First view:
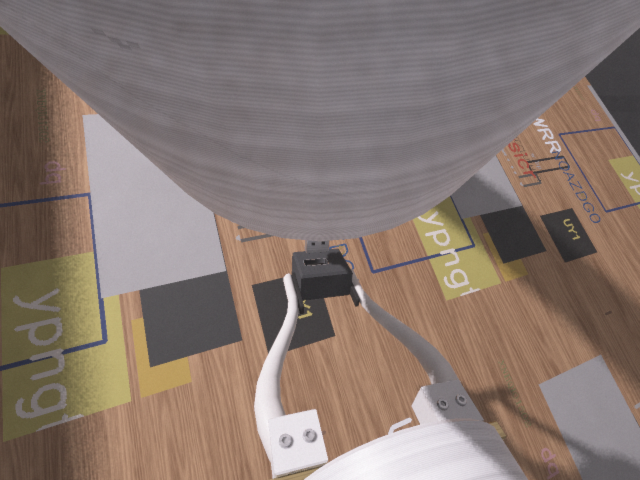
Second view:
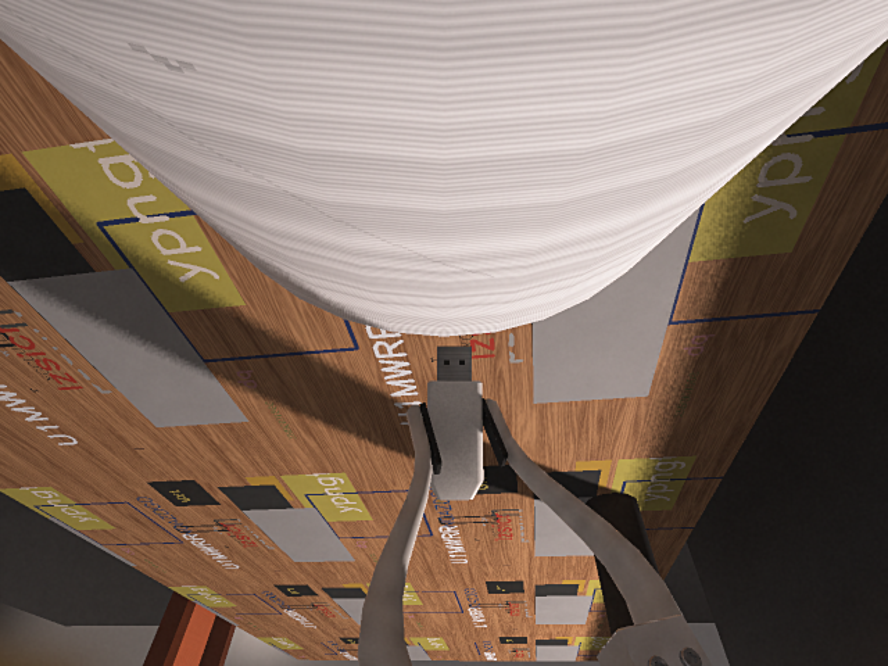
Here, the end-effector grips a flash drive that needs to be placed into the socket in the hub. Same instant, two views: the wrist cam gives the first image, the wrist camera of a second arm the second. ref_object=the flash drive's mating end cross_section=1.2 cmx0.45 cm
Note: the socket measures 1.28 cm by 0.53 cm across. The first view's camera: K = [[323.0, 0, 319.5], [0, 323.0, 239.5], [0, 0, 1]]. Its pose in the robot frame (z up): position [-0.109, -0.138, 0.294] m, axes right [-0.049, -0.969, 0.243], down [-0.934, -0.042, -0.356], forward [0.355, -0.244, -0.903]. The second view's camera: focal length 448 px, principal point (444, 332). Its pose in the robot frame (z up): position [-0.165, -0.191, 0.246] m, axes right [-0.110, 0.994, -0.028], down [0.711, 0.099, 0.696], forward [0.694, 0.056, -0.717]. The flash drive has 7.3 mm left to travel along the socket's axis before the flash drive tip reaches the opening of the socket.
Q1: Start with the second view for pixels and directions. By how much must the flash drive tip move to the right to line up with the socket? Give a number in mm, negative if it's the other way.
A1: 0

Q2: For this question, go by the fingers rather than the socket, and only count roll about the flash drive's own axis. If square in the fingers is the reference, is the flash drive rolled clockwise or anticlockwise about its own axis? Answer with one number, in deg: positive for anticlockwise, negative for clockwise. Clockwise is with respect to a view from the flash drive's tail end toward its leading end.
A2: 15

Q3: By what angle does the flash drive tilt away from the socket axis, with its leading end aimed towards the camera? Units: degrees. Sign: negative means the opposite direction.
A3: 0
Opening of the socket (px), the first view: (315, 262)
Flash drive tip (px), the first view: (316, 250)
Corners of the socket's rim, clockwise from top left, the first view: (303, 260), (325, 258), (328, 263), (305, 265)
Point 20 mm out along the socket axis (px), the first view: (318, 229)
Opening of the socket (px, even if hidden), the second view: (453, 325)
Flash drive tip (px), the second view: (454, 346)
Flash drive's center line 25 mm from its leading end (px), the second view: (454, 419)
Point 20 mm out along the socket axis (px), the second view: (453, 383)
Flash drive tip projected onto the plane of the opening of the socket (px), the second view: (454, 326)
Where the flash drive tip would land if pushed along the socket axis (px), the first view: (315, 261)

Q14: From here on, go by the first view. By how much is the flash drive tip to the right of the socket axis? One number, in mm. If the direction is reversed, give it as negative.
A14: 0

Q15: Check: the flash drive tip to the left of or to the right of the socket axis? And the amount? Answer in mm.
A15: 0 mm
